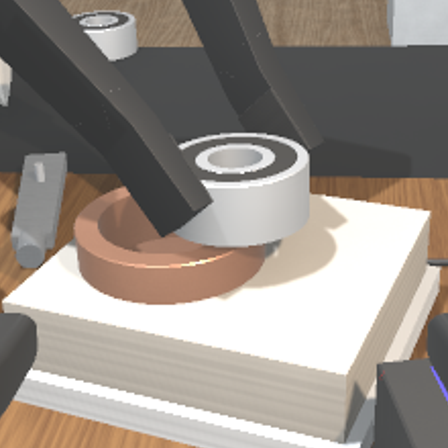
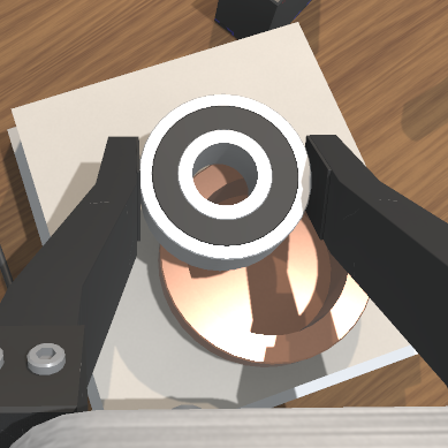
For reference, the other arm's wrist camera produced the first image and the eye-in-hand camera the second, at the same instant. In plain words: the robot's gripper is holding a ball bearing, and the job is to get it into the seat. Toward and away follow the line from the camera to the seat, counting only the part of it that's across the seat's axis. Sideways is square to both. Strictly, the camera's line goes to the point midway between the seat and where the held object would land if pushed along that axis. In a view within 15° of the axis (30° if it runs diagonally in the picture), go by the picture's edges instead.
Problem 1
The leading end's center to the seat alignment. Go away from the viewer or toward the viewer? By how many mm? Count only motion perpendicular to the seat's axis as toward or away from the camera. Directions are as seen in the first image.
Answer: 2.4 mm away
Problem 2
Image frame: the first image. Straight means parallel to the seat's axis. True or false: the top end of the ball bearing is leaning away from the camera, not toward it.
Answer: True
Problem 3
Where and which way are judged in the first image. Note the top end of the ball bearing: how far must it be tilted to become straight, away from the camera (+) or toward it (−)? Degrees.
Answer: -2.7°
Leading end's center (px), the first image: (237, 214)
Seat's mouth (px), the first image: (169, 218)
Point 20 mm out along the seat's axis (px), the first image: (164, 155)
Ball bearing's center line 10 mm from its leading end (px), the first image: (236, 183)
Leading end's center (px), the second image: (218, 192)
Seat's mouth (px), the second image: (267, 252)
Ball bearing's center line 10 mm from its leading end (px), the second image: (222, 182)
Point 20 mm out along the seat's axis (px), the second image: (283, 234)
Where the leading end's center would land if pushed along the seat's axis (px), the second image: (217, 193)
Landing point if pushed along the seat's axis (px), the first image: (238, 218)
